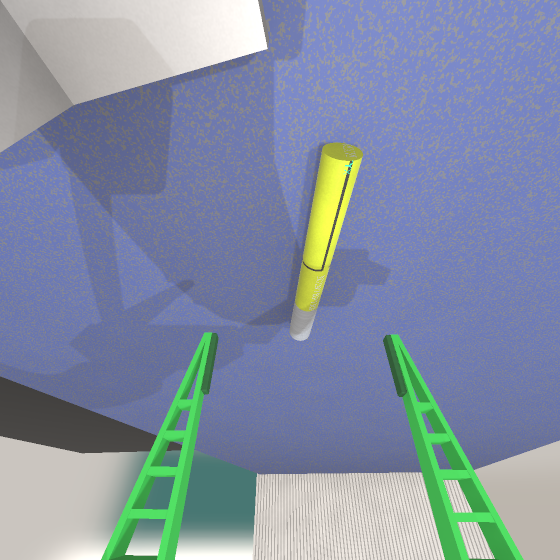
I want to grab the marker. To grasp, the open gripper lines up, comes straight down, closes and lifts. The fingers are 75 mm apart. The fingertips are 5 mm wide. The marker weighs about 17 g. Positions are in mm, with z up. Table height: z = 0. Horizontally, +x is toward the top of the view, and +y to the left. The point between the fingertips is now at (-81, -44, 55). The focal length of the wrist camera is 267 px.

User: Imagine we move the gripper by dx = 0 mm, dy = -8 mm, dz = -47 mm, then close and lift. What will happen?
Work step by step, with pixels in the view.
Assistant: Open fingertips: (244, 261) and (377, 262)
Their height above the table: 8 mm
Way in: clear.
The fingers overlap it by 8 mm from their tips.
Width at the pads: 15 mm
Once gripped, the pads press on it about 5° from head-on.
Weight: about 17 g
Center of mass: (313, 272), 8 mm horizontally from the middle of where it's gripped
The pads can hold that.
Answer: It's held firmly, and lifts cleanly.
